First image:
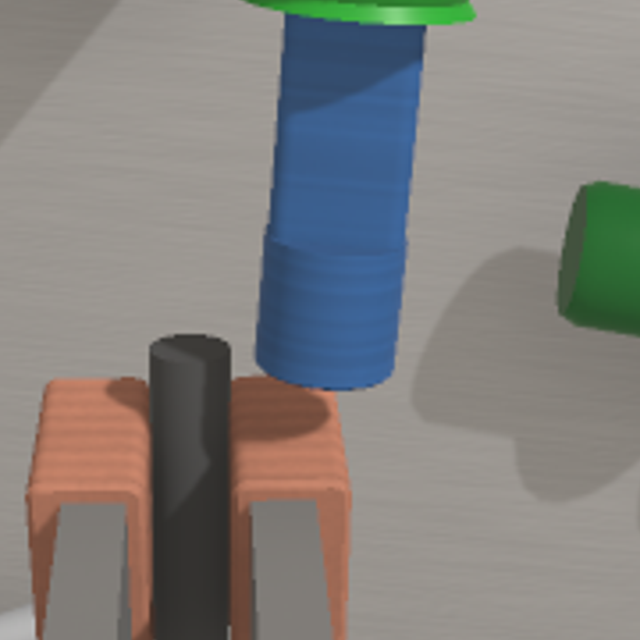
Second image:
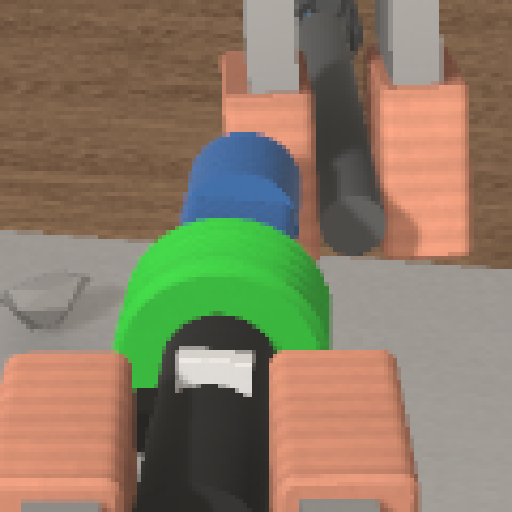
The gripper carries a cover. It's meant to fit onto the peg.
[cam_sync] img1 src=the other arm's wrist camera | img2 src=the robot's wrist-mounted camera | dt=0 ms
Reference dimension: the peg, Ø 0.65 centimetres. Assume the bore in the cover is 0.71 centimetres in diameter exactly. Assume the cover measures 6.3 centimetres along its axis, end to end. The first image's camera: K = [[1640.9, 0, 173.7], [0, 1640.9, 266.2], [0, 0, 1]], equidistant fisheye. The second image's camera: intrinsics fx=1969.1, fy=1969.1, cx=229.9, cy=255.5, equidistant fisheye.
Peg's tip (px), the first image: (189, 348)
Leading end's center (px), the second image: (245, 182)
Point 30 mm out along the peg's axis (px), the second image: (376, 368)
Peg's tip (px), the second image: (353, 225)
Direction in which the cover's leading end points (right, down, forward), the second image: [0.06, -0.42, 0.90]
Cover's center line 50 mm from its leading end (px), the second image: (209, 444)
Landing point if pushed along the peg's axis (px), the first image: (323, 371)
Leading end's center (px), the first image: (323, 365)
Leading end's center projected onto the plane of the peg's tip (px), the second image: (245, 180)
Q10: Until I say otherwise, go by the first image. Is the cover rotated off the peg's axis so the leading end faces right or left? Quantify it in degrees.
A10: Left, 4°
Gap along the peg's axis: 1 mm
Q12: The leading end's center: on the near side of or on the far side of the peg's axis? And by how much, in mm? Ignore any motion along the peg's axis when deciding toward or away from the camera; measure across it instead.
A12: Near side, 5 mm
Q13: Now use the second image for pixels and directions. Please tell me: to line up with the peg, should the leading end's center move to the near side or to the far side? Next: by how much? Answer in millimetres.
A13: Far side, 6 mm
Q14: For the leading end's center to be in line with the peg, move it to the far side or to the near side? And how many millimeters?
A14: Far side, 6 mm
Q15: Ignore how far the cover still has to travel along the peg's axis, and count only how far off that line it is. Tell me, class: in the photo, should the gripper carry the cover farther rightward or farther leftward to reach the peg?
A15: It should carry it farther rightward.
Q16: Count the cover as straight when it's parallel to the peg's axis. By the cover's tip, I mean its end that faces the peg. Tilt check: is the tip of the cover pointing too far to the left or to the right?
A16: right
